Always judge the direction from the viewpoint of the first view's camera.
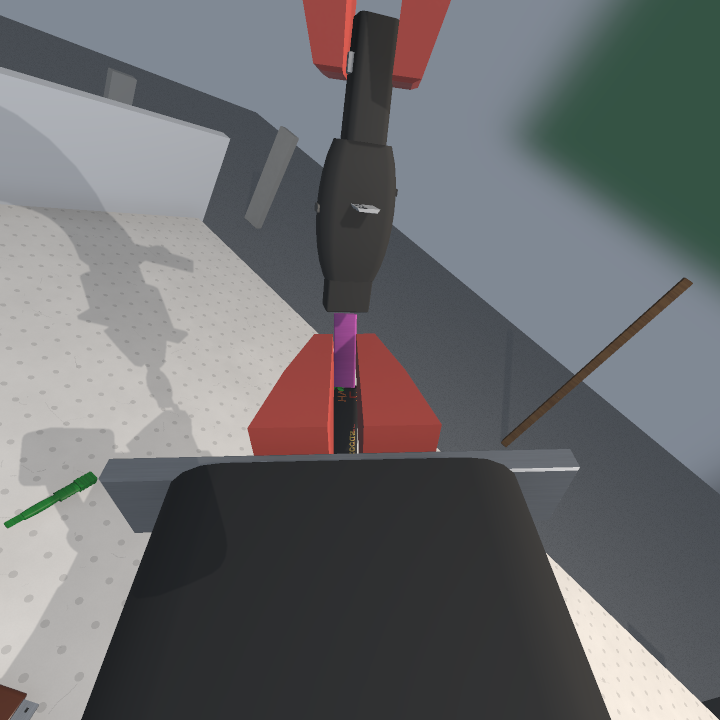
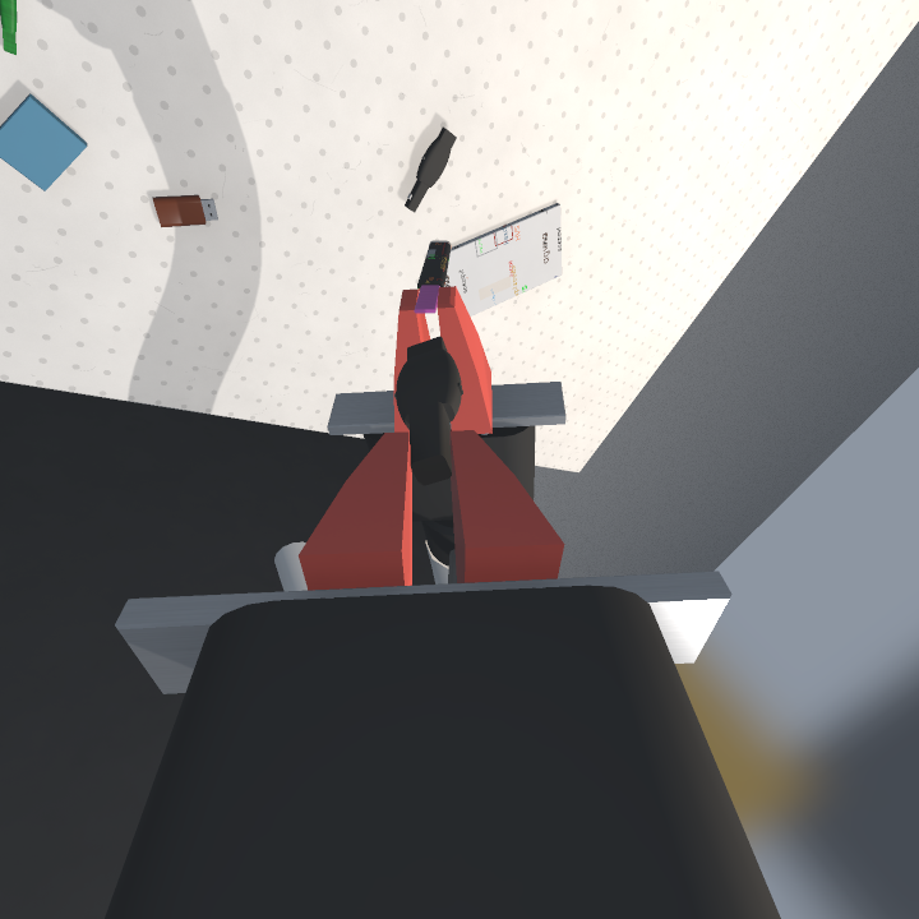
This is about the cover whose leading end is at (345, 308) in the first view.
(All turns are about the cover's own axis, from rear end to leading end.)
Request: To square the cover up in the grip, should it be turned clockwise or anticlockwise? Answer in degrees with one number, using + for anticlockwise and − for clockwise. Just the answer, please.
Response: -19
